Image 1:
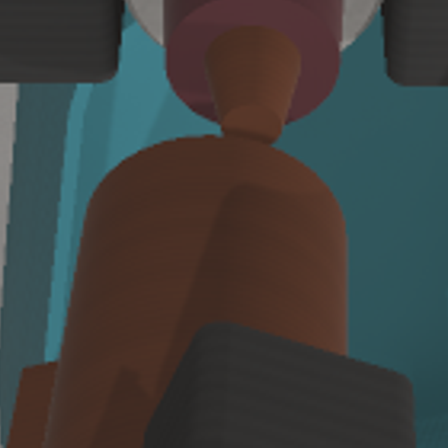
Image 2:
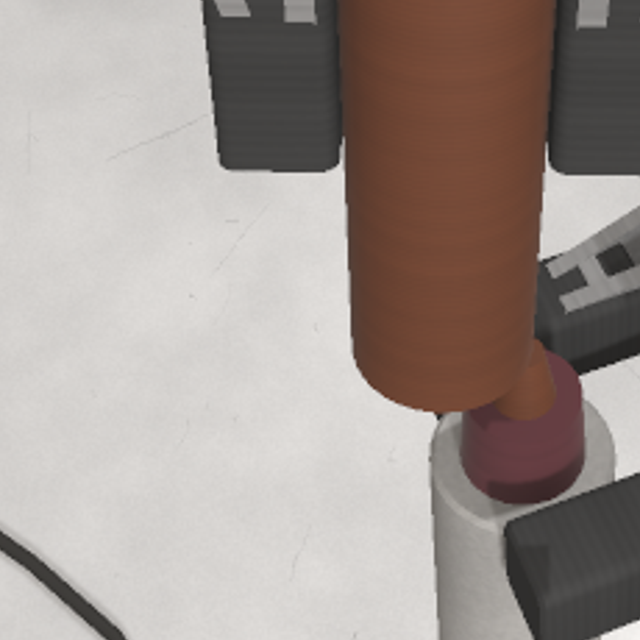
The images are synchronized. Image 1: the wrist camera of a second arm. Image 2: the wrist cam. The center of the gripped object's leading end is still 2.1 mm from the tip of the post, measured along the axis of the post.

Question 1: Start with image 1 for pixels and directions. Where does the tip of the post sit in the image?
(251, 127)
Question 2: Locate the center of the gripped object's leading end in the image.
(215, 234)
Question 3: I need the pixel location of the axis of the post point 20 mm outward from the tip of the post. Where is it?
(248, 365)
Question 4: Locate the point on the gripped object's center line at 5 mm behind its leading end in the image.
(210, 287)
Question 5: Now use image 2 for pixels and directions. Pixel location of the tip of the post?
(524, 351)
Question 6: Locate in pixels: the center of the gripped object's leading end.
(442, 343)
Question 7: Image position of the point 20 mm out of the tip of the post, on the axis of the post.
(526, 210)
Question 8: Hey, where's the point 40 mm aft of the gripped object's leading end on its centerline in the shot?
(446, 9)
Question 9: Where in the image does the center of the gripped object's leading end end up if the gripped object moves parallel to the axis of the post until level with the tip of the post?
(442, 356)
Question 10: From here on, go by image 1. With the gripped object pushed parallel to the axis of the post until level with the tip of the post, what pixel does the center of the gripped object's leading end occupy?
(216, 212)
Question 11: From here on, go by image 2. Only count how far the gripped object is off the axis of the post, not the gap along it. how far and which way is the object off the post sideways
7.9 mm left
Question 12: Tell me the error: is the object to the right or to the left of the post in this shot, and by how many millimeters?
To the left, 7.9 millimeters
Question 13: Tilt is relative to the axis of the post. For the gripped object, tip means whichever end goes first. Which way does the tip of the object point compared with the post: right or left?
Left
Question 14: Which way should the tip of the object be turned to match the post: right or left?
Right
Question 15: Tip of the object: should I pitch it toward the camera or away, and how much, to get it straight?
Away, 3°
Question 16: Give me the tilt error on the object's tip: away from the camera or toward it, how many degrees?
Toward the camera, 3°
